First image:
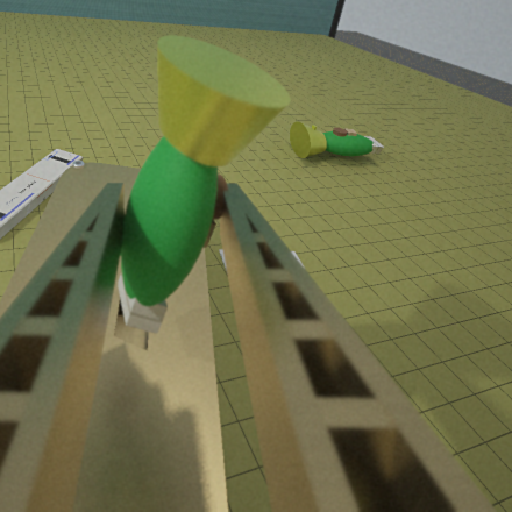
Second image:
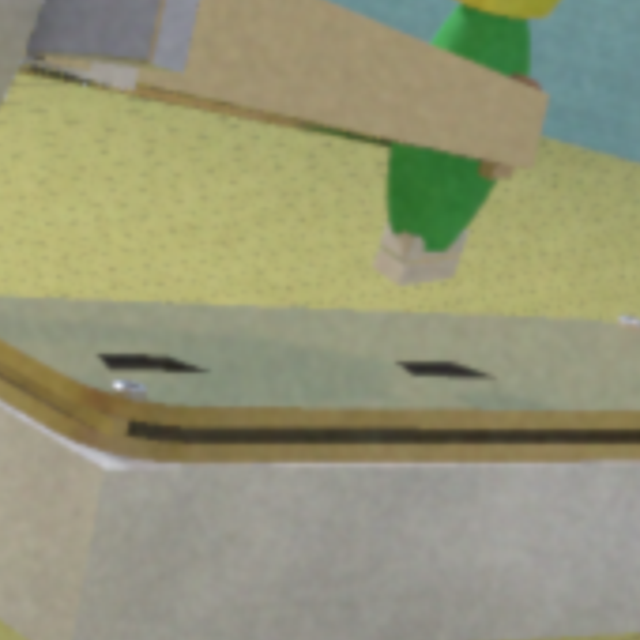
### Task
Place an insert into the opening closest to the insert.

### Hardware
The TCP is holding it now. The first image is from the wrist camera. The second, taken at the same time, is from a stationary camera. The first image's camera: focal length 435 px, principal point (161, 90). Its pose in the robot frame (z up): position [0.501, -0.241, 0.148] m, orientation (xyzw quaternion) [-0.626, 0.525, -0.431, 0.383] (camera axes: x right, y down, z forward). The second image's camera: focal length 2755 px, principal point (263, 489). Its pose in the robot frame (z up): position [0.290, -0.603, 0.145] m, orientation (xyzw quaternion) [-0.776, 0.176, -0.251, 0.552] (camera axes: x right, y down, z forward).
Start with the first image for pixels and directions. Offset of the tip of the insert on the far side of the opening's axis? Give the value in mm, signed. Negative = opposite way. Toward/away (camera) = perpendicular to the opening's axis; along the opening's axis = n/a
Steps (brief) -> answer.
The first image: tip at (135, 304), opening at (133, 317)
The second image: tip at (409, 274), opening at (440, 369)
Let g be the gap along the axis, d the offset away from the first image's camera, and s the offset to the right in the first image
s ≈ 0.0 mm
In the first image it looks 2.9 mm out along the axis: 0.68 g + 0.73 d = 2.9
In the second image it looks 14.9 mm out along the axis: 0.98 g + 0.14 d - 0.16 s = 14.9
Solving: g = 16.9 mm, d = -11.8 mm
Answer: -11.8
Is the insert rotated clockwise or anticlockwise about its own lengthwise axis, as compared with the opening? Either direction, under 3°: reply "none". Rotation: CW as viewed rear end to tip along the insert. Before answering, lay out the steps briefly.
Across its tip, its midline runs from (121, 304) to (148, 304)
Matched to the opening, that would run from (121, 301) to (148, 308)
So it's rolled about 17° anticlockwise
Answer: Anticlockwise
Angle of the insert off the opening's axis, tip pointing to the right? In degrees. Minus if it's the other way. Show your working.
Tip at (135, 304)
50 mm back along its center line: (195, 134)
If it were straight, that would be at (162, 127)
The difference has a component of 34.0 px to the right
At about 4.63 px/mm, that's 34.0 / 4.63 = 7.3 mm
Its rear end leans asin(7.3 / 50) = 8° that way, so its tip points to the left
Answer: -8
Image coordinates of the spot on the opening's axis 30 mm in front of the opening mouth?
(146, 233)
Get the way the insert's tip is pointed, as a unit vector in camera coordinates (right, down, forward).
[-0.28, 0.90, 0.33]
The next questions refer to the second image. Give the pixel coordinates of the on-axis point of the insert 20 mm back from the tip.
(444, 166)
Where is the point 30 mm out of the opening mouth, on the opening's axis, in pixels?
(477, 204)
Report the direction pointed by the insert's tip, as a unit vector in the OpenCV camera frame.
[-0.28, 0.89, 0.37]
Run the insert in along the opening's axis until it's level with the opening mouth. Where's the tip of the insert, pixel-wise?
(388, 367)
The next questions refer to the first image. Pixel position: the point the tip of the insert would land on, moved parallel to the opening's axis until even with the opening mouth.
(127, 353)
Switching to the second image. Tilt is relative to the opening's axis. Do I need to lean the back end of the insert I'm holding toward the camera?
No.
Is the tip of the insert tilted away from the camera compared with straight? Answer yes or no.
yes
